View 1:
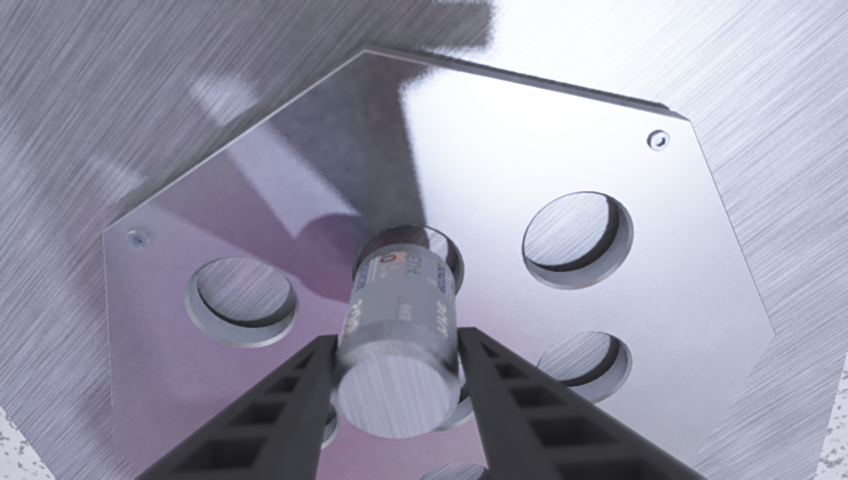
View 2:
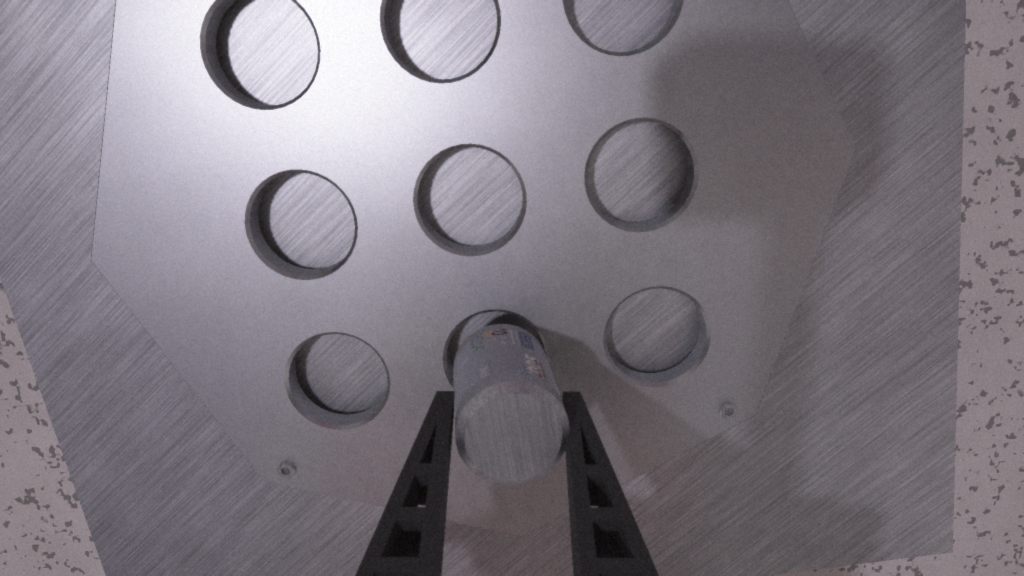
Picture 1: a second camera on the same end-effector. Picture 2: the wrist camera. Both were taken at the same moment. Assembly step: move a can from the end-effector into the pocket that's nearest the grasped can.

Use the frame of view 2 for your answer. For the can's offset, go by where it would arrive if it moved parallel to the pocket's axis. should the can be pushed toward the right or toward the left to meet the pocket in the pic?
toward the left
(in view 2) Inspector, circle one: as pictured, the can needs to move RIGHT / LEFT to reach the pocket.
Left
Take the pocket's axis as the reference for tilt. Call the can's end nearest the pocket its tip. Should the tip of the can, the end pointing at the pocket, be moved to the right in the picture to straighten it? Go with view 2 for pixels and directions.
Yes
